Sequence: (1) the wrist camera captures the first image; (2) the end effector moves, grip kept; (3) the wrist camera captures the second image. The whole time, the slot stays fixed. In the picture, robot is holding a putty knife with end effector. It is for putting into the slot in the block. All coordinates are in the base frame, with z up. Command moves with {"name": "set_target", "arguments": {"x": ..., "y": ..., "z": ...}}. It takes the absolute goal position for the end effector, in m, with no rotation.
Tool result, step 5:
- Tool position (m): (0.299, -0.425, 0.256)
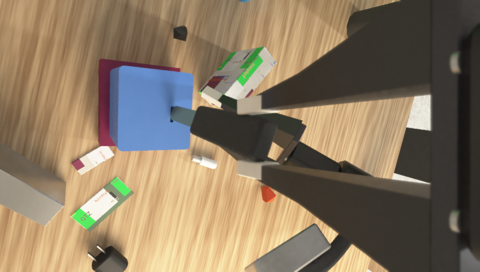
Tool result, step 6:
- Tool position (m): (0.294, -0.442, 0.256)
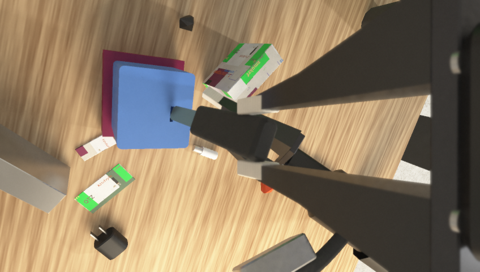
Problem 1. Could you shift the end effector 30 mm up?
{"name": "set_target", "arguments": {"x": 0.294, "y": -0.442, "z": 0.286}}
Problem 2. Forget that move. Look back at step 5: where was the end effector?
(0.299, -0.425, 0.256)
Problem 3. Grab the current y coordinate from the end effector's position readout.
-0.442 m
